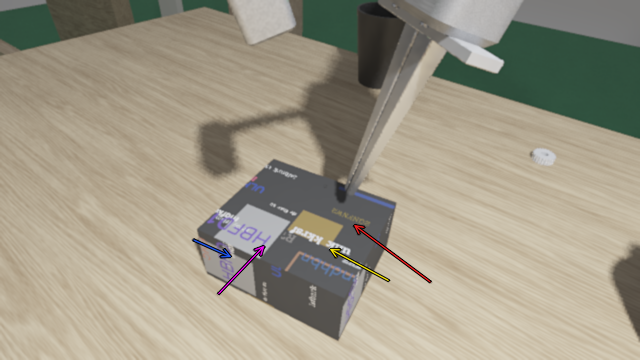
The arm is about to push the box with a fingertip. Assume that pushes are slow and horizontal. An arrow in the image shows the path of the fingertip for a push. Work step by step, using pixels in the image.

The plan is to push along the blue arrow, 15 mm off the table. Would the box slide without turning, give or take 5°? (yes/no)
Center of mass: [301, 238]
Path: [193, 240] to [230, 256]
Looking along the push, its line passes 35 mm right of the center of mass.
Pushing on the right turns it counterclockwise.
Answer: no
